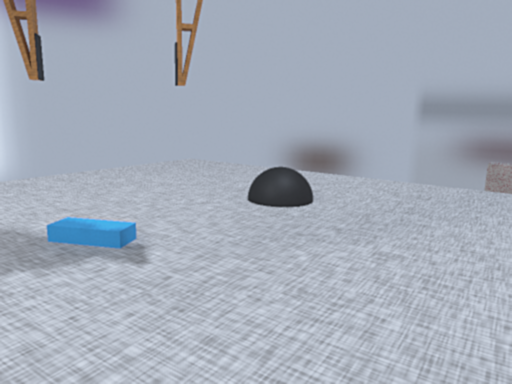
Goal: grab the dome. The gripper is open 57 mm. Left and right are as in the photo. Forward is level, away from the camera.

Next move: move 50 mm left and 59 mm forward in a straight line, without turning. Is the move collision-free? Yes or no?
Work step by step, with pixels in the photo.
Path of the gripper's tip: (111, 82) to (63, 88)
Height above the table: 94 mm to 94 mm
Nothing is in the way.
Answer: Yes
